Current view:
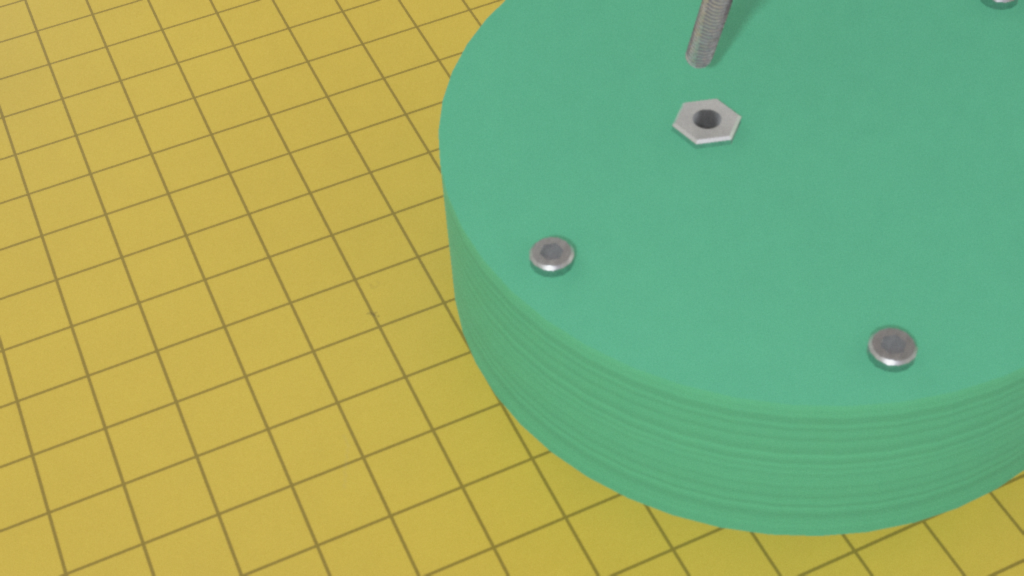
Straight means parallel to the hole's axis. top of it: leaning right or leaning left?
right

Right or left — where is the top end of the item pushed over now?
It is pushed over to the right.

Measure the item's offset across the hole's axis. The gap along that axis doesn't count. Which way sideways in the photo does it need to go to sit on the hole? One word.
right

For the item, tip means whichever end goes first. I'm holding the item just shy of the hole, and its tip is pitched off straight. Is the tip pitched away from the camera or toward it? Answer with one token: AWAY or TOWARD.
AWAY

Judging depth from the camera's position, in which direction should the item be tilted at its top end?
Away from the camera's position

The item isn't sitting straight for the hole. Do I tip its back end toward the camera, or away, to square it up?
Away

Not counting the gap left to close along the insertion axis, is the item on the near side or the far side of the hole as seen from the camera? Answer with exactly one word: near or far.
far
